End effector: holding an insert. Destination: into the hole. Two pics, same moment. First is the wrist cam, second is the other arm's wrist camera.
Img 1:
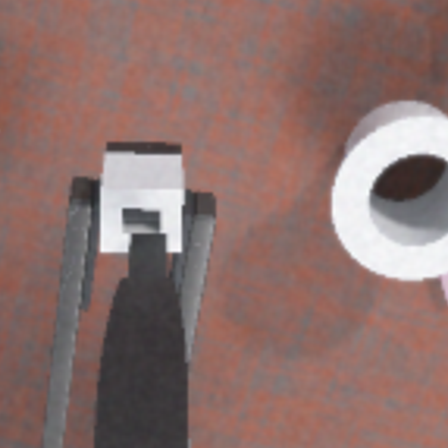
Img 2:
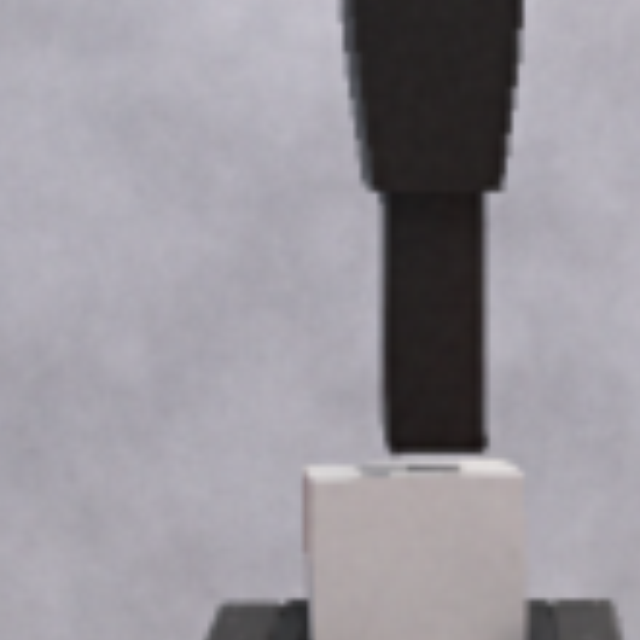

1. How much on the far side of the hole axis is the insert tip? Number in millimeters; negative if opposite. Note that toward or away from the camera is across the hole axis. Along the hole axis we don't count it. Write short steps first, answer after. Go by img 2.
Img 2: tip at [434, 448], hole at [409, 469]
Img 1: tip at [148, 243], hole at [141, 221]
Let g be the gap along the axis, d the offset away from img 2's camera, and s the offset to the right in img 2
s ≈ 1.7 mm
In img 2 it looks 1.4 mm out along the axis: 1.0 g + 0.08 d = 1.4
In img 1 it looks 3.8 mm out along the axis: 0.37 g - 0.93 d + 0.05 s = 3.8
Solving: g = 1.7 mm, d = -3.3 mm
=> -3.3
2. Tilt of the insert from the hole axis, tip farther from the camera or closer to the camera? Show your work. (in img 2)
If it were straight, the insert would be seen about 86° from end-on
It's seen about 80° from end-on
Its tail end leans 86 - 80 = 6° closer to the camera, so its tip points farther from the camera
=> farther
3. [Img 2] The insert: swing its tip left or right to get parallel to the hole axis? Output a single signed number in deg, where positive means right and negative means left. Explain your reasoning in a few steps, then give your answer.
Tip at [434, 448]
20 mm back along its center line: [431, 151]
If it were straight, that would be at [428, 151]
The difference has a component of 3.4 px right
At about 15.0 px/mm, that's 3.4 / 15.0 = 0.2 mm
Its tail end leans asin(0.2 / 20) = 1° that way, so its tip points left
=> 1
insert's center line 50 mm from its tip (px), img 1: [143, 409]
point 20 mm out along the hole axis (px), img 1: [138, 266]
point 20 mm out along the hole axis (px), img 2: [403, 178]
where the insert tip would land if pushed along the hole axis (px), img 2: [435, 472]
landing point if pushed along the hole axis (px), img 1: [149, 239]
